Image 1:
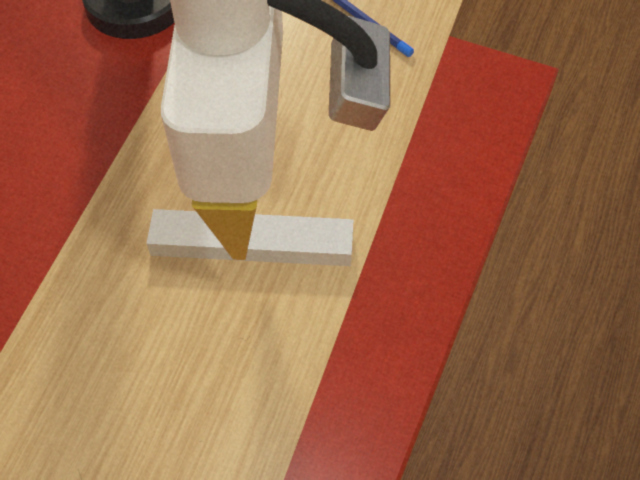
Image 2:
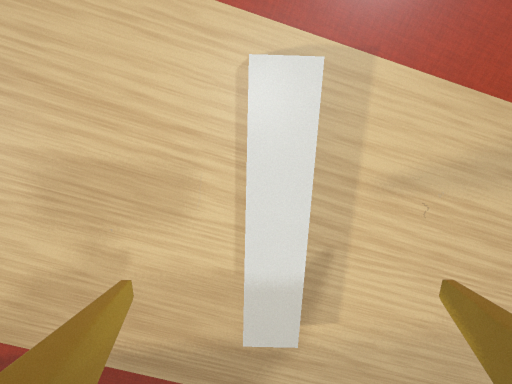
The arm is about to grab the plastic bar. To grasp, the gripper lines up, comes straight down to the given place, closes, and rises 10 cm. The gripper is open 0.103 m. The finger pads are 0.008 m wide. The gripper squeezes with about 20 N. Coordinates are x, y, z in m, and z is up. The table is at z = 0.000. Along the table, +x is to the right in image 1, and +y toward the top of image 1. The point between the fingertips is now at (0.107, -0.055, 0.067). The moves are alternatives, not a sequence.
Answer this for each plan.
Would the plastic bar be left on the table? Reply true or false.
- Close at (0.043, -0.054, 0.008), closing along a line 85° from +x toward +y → false
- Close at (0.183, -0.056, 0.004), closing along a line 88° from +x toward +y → false
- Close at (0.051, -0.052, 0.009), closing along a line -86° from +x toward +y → false
